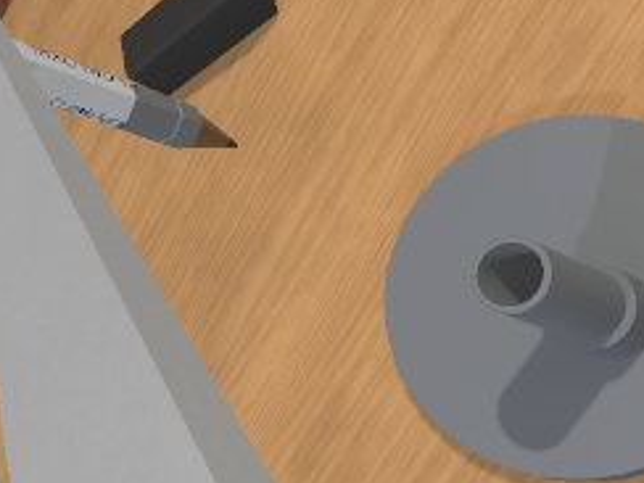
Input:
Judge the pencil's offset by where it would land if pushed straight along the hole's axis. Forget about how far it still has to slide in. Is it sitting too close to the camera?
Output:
Yes

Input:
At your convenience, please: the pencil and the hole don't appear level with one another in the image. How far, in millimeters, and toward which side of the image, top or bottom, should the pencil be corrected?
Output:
Toward the bottom, 3 mm

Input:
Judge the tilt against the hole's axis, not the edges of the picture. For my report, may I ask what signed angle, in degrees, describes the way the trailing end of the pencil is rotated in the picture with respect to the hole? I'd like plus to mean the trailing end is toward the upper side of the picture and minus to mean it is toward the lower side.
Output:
-3°
